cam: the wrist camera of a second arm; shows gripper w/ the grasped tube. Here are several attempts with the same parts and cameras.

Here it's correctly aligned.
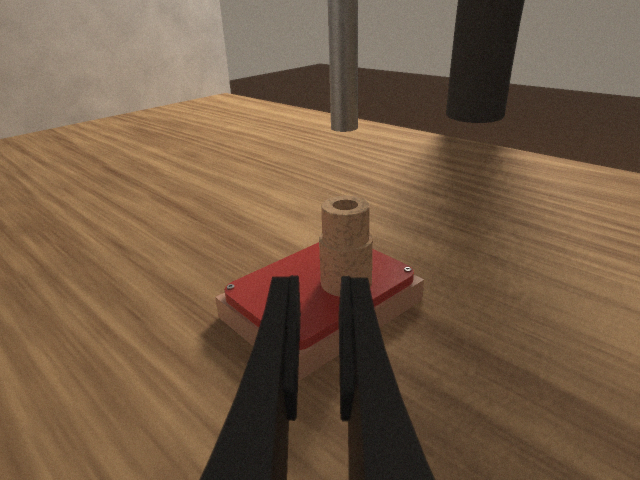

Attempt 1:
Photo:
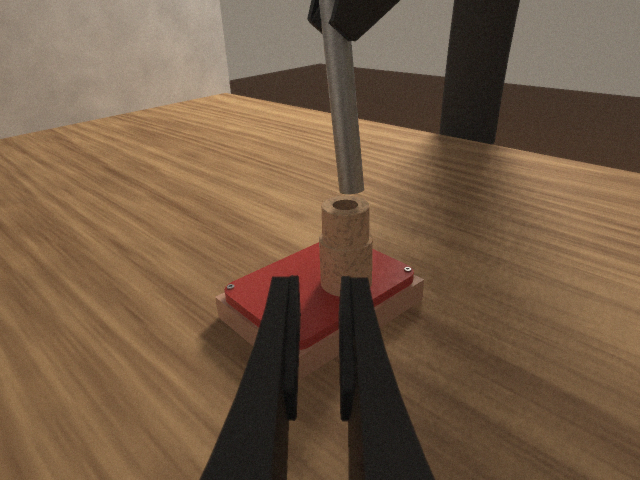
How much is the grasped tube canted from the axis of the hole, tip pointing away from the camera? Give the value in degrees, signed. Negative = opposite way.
-6
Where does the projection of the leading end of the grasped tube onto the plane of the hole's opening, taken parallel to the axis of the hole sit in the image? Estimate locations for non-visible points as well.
(351, 202)

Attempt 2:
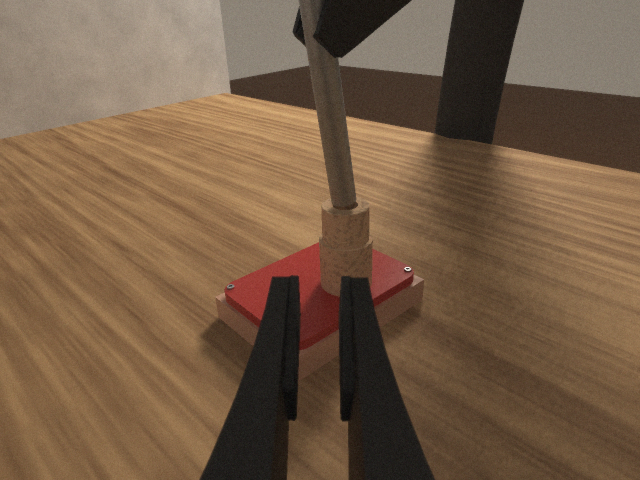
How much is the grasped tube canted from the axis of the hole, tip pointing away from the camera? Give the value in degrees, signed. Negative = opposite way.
6
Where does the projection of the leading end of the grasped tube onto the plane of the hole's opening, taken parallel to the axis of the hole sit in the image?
(343, 206)

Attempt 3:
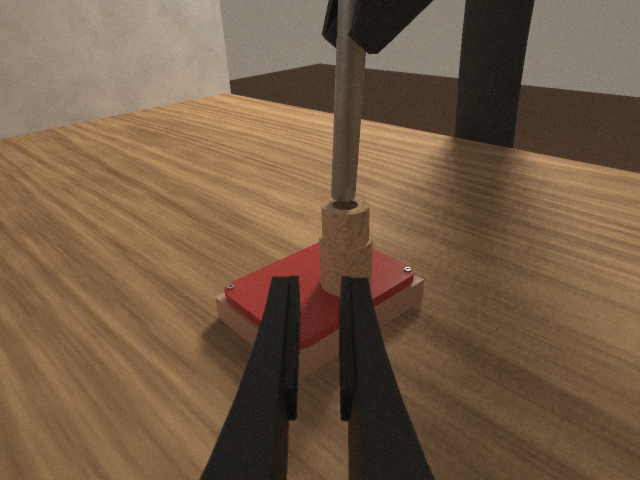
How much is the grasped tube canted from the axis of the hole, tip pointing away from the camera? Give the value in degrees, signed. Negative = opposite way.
9
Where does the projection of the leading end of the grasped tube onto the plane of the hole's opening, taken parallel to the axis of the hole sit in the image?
(343, 200)

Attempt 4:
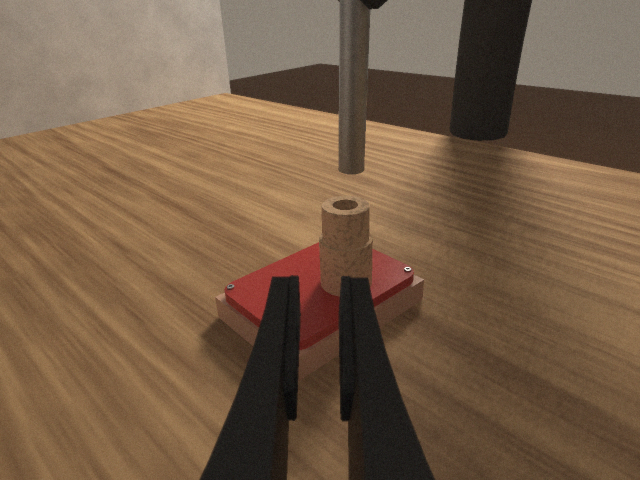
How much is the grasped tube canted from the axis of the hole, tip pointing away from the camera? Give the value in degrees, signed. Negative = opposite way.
3
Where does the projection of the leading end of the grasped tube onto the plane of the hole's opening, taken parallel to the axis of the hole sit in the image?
(351, 205)

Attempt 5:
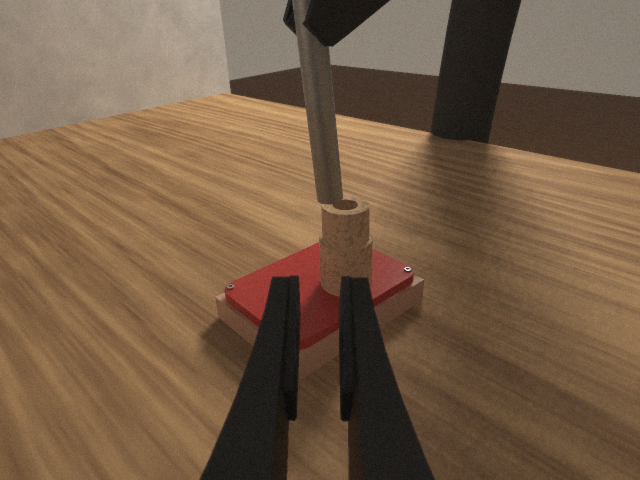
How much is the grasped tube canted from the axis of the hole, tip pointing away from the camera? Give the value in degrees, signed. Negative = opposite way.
3
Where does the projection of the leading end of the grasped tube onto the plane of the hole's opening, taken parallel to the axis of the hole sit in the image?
(330, 212)

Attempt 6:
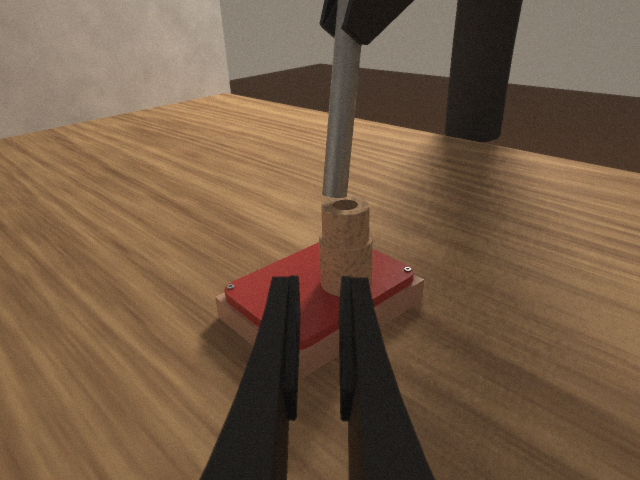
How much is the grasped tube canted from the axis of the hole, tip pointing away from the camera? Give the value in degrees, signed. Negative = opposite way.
-11
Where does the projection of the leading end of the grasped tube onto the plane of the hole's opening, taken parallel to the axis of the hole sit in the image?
(334, 204)

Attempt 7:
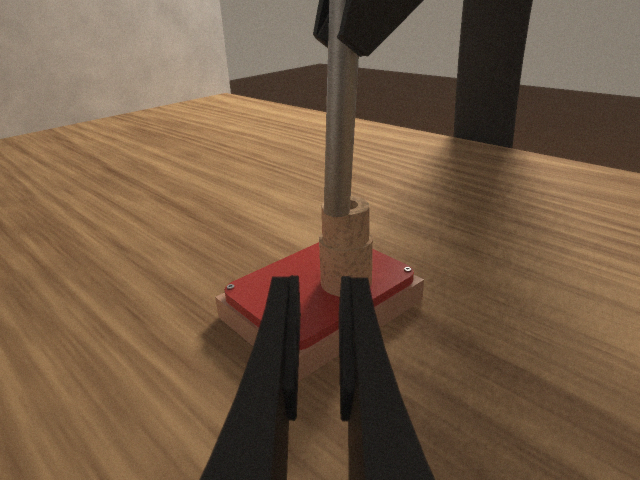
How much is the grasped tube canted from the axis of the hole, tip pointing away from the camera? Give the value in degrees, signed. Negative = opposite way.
2
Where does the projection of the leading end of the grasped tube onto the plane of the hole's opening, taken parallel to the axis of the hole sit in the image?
(336, 215)
